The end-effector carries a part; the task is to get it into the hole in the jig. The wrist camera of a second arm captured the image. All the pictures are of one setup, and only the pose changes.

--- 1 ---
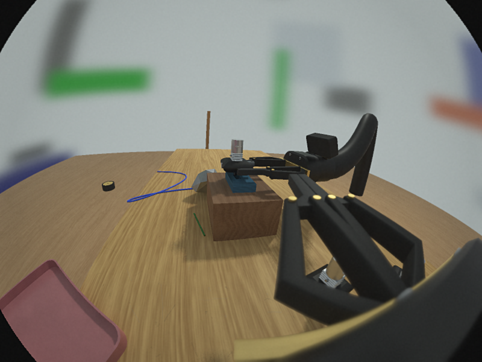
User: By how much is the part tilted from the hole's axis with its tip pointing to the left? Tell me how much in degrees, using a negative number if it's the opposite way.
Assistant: 0

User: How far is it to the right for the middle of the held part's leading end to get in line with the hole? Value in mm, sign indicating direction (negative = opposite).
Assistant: 4

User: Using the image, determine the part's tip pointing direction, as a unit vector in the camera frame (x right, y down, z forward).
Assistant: [-0.07, 0.94, 0.33]

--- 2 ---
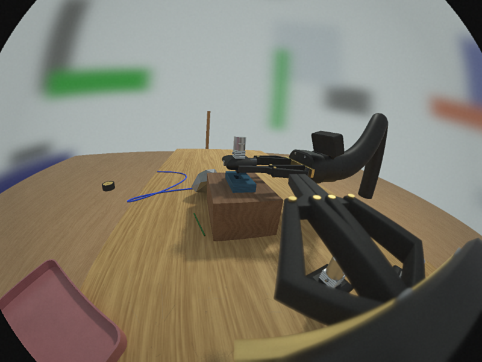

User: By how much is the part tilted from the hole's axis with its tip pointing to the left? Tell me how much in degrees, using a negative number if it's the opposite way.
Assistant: 0

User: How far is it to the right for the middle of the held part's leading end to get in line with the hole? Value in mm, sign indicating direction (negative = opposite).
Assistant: 0

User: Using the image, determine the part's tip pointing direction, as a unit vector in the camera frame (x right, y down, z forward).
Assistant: [-0.07, 0.94, 0.33]
